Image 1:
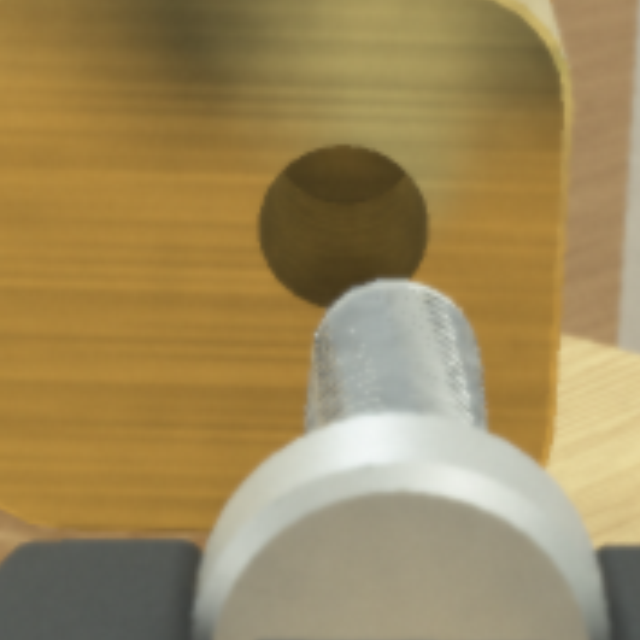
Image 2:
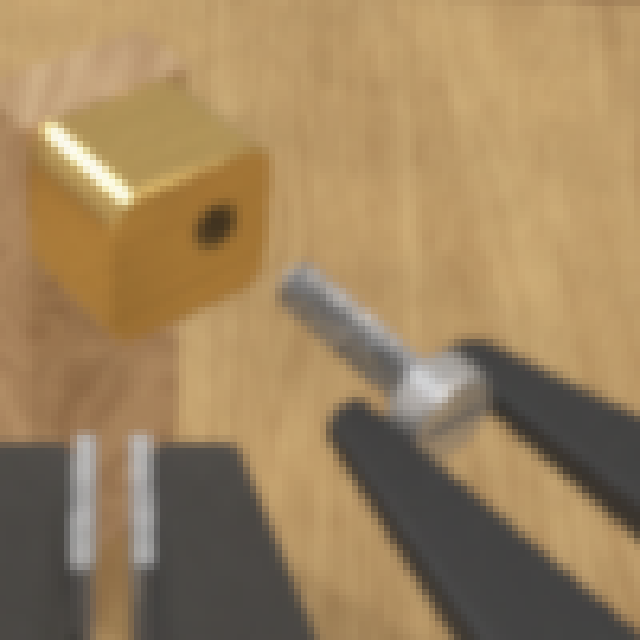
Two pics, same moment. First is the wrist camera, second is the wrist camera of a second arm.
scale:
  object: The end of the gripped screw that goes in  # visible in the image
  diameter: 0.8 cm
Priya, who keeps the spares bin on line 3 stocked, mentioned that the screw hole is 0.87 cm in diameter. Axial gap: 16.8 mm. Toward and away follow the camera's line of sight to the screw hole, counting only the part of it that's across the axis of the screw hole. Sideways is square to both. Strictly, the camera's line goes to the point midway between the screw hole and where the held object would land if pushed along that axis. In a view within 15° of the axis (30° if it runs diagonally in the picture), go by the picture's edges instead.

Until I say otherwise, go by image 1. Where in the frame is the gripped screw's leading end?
(395, 358)

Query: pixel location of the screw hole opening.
(343, 228)

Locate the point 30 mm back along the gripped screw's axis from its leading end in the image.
(399, 609)

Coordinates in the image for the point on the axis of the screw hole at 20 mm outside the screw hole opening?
(342, 348)

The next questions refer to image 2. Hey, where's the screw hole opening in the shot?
(216, 225)

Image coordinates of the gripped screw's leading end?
(295, 283)

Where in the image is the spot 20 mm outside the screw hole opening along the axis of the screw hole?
(296, 293)

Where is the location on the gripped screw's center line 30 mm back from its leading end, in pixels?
(428, 398)

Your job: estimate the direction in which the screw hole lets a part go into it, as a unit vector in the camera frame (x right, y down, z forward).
[-0.56, -0.44, 0.70]

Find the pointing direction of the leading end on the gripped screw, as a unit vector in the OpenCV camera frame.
[-0.56, -0.45, 0.70]

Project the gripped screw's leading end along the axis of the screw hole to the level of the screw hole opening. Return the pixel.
(228, 227)

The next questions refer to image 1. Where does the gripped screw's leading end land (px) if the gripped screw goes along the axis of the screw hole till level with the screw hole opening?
(391, 256)

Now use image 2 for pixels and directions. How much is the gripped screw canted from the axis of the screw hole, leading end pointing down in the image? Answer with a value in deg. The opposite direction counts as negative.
0

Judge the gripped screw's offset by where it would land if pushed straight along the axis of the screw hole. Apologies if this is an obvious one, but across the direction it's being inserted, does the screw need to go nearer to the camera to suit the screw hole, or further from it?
nearer

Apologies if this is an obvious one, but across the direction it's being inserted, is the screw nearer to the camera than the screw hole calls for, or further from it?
further

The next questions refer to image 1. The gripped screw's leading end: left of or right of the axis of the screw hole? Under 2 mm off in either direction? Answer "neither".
right

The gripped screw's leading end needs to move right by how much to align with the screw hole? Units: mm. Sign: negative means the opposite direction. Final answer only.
-2.4
